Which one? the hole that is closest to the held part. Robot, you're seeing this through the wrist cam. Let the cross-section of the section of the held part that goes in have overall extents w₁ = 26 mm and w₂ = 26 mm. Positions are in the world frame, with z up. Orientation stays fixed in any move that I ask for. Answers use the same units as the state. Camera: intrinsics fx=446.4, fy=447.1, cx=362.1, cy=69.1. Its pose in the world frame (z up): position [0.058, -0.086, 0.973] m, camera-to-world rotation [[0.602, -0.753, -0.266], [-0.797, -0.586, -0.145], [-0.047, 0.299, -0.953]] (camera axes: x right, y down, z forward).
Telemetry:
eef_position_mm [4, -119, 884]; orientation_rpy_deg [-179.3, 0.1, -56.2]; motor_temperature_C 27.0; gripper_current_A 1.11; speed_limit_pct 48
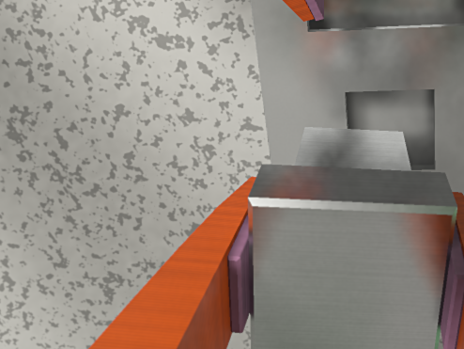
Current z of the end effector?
884

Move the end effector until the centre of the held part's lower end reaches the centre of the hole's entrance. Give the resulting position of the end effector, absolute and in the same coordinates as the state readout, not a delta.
[9, -129, 855]
